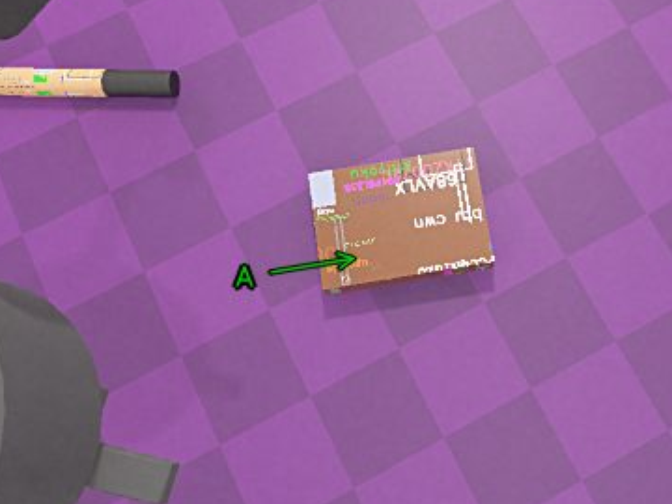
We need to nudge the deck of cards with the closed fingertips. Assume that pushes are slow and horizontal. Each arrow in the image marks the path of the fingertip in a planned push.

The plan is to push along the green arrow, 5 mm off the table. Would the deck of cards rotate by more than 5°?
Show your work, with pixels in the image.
The push goes from (270, 272) to (353, 258).
In the image, it goes mostly right.
The center of mass is at (401, 221).
The push's line passes below the center of mass.
Pushing right, below the center of mass, turns it counterclockwise.
Answer: Yes.
